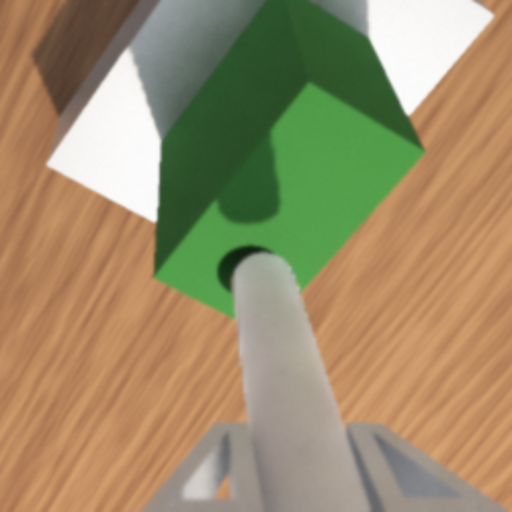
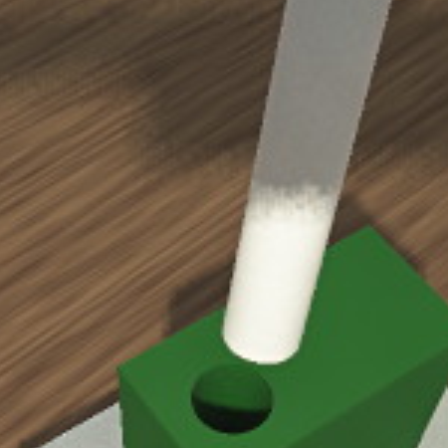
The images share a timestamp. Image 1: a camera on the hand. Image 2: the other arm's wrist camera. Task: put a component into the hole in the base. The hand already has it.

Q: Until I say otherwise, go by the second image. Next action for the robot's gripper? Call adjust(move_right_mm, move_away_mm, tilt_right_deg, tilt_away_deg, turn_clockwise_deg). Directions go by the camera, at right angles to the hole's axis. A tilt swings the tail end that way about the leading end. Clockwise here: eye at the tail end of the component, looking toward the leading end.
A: adjust(-3.0, -4.7, -4, -20, 0)
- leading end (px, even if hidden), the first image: [263, 282]
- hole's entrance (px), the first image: [249, 271]
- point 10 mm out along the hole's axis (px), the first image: [253, 308]
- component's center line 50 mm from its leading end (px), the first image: [296, 435]
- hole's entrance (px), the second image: [232, 398]
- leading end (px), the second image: [259, 341]
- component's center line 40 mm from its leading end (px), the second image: [322, 69]
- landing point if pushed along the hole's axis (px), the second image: [254, 375]
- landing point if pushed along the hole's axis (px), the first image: [259, 249]
